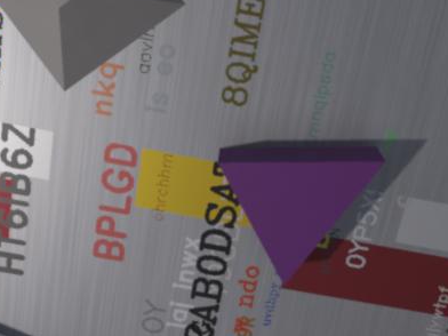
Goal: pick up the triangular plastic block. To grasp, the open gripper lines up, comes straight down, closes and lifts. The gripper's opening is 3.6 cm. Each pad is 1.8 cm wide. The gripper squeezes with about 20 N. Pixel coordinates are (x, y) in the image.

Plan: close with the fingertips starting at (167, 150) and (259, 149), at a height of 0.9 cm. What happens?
A finger hits the triangular plastic block on the way in.
